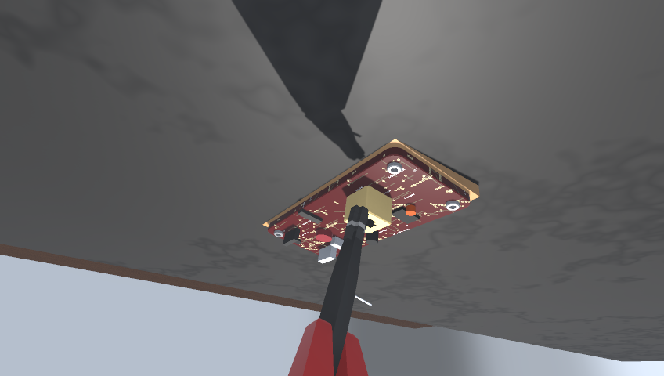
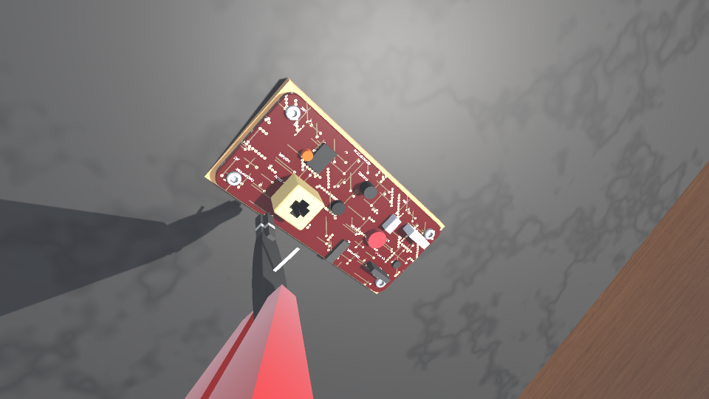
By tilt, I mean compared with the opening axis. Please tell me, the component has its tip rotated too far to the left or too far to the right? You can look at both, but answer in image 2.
Too far to the right.
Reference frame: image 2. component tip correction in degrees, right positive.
-4
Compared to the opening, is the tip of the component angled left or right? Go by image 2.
Right.
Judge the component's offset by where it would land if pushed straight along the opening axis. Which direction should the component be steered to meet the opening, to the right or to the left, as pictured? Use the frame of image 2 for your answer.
It should be steered to the right.
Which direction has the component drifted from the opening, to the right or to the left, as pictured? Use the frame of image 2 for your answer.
It has drifted to the left.
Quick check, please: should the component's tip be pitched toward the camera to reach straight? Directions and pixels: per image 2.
No
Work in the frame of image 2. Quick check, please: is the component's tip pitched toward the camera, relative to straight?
Yes
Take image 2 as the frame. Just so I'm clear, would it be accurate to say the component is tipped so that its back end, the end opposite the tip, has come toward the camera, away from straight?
No
